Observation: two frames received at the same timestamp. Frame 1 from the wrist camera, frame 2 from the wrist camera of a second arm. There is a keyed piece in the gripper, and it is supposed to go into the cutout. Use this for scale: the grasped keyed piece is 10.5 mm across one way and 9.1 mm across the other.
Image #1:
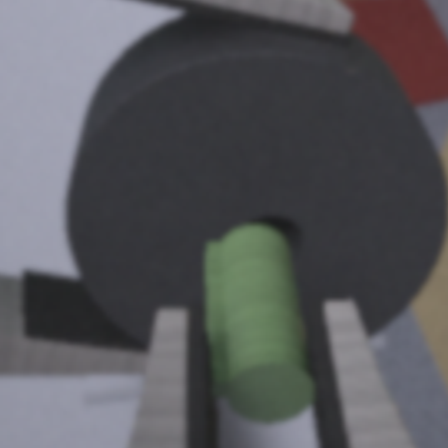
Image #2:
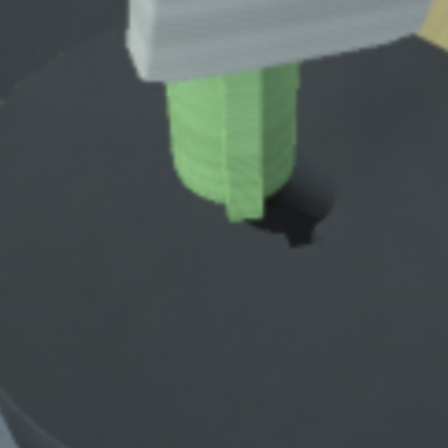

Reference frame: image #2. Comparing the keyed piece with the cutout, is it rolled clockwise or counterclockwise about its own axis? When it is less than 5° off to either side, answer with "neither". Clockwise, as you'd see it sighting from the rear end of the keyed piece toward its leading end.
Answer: Clockwise
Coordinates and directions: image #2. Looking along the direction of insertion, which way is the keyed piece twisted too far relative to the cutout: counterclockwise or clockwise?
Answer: clockwise
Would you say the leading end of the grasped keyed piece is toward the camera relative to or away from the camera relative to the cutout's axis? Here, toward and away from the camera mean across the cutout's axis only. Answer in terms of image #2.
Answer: Toward
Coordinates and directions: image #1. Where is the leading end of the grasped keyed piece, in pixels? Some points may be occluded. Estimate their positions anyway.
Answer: (253, 254)
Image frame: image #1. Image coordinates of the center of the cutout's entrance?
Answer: (271, 242)
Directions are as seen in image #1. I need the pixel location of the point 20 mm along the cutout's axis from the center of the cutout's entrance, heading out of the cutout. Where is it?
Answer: (287, 330)
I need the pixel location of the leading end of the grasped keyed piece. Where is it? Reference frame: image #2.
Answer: (234, 155)
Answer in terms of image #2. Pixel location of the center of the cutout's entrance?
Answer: (282, 190)
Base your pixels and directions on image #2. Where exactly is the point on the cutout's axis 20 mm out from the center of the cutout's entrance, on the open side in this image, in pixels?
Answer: (287, 22)
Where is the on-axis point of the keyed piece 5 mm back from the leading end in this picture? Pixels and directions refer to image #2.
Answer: (232, 112)
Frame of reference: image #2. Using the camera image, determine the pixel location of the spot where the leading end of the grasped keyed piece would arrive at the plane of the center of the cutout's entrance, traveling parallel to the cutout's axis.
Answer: (236, 233)
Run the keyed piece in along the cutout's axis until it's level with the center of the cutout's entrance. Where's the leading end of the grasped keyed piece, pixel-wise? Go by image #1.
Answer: (248, 212)
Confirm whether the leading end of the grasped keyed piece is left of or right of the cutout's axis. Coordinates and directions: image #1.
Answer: Left
